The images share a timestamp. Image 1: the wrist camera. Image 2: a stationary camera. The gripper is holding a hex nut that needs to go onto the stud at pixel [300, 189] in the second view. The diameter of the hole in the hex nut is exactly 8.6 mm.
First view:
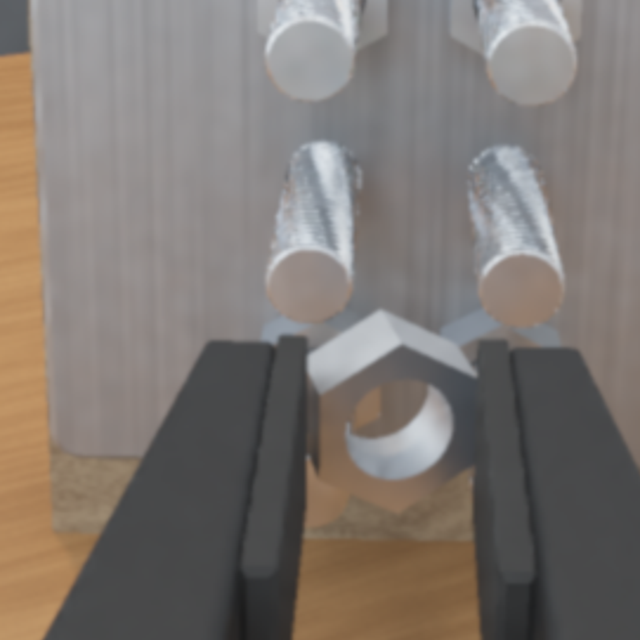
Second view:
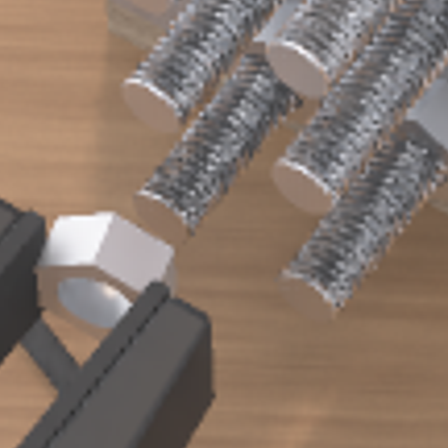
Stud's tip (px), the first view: (521, 290)
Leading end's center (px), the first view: (378, 391)
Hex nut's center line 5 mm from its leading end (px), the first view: (393, 419)
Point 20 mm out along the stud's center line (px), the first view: (537, 394)
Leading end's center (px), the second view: (118, 251)
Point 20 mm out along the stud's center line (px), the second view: (192, 326)
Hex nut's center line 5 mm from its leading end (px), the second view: (101, 289)
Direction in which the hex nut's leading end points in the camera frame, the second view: [0.33, -0.81, 0.48]
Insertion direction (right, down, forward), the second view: [0.57, -0.72, 0.40]
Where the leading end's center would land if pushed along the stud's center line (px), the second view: (202, 148)
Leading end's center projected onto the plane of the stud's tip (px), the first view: (381, 311)
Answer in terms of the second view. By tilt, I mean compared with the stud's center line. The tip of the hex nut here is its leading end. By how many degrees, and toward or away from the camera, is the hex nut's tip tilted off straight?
7 degrees, away from the camera.
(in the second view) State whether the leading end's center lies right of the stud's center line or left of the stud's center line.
Left
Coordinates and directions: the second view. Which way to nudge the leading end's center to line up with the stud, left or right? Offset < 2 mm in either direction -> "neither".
Right
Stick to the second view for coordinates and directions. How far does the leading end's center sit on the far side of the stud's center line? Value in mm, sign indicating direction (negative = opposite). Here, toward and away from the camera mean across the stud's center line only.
+6.9
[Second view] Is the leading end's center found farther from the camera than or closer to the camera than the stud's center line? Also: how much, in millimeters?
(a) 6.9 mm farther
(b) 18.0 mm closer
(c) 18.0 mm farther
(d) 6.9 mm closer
a
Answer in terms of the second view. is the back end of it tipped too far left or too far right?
right
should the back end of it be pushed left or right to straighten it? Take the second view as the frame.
left
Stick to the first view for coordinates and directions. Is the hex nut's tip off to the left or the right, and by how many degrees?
The left, 15°
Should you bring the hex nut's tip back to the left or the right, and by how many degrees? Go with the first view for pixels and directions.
The right, 15°
